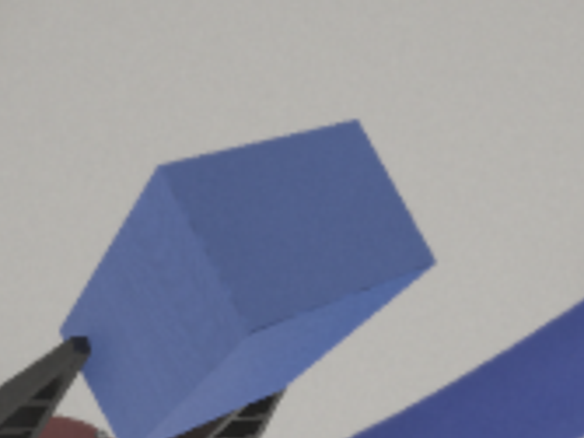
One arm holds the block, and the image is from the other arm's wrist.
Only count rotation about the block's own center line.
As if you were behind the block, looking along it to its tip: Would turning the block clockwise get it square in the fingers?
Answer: no
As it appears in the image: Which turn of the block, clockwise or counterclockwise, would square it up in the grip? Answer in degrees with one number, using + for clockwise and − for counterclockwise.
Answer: +19
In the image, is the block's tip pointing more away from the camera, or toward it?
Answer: toward
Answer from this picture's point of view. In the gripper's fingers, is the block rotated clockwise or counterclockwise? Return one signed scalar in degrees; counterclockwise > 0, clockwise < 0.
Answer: +19
